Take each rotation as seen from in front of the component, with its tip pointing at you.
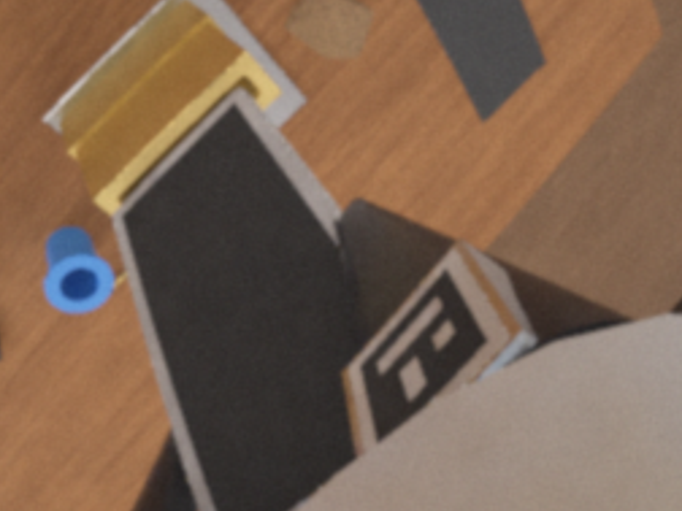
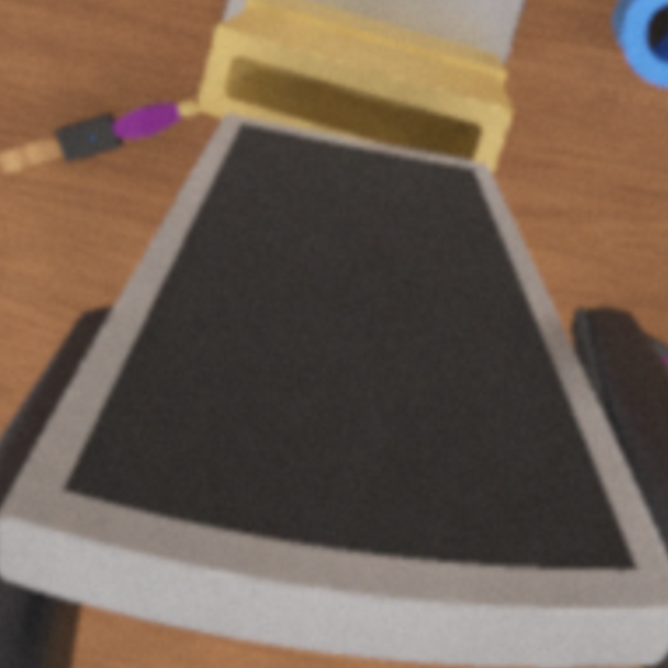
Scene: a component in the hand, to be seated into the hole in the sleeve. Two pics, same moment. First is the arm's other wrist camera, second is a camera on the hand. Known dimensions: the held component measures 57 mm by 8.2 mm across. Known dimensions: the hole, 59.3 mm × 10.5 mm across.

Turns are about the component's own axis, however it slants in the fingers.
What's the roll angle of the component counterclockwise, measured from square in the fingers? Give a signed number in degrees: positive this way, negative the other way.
12
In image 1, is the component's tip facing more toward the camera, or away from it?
Away
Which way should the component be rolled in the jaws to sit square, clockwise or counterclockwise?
Clockwise
